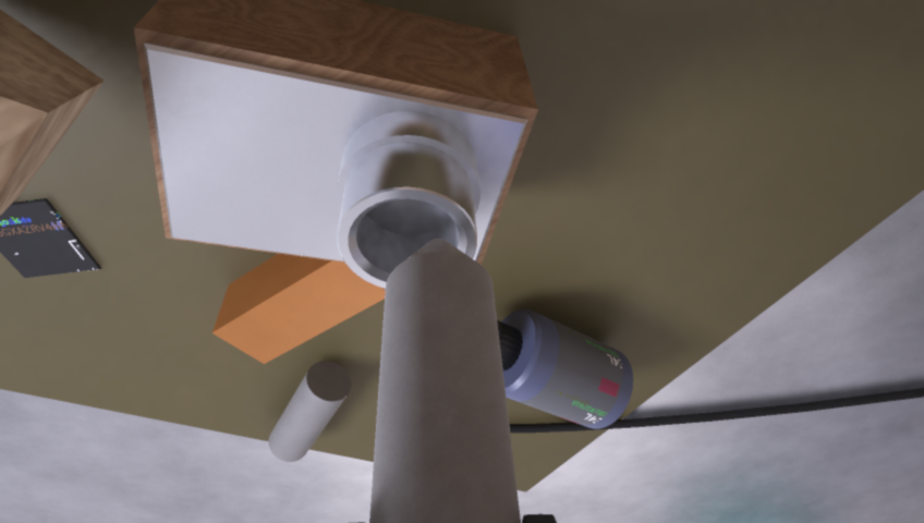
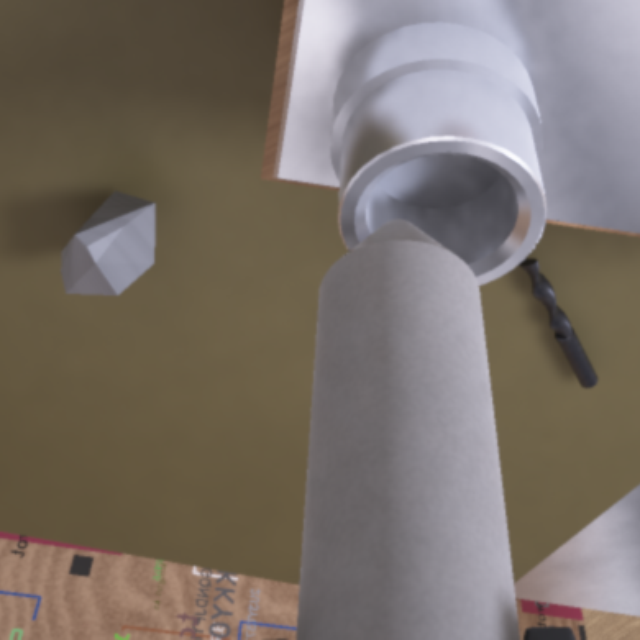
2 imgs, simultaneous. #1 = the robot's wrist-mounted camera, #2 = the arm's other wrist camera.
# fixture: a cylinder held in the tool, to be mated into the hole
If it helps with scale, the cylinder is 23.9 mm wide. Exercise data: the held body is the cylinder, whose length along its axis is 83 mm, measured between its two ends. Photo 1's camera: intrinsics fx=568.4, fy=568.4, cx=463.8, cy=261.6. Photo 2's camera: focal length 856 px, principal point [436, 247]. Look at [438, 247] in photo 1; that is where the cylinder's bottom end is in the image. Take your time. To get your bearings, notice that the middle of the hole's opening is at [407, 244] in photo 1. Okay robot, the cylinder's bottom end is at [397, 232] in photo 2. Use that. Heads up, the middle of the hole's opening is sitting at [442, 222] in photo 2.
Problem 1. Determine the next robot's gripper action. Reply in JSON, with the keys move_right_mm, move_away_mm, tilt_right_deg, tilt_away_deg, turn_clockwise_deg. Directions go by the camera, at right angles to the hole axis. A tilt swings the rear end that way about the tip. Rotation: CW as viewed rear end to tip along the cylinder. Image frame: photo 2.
{"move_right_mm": 7.4, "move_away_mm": -0.1, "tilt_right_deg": 0, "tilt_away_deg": 0, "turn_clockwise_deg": 0}
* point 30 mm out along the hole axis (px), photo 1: [404, 343]
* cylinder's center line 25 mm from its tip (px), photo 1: [440, 328]
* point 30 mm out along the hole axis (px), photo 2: [455, 369]
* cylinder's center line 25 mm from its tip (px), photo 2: [400, 354]
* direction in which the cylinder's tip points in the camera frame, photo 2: [-0.05, -0.69, 0.72]
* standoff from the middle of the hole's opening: 1.8 mm
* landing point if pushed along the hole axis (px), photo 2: [397, 225]
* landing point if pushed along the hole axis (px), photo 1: [438, 242]
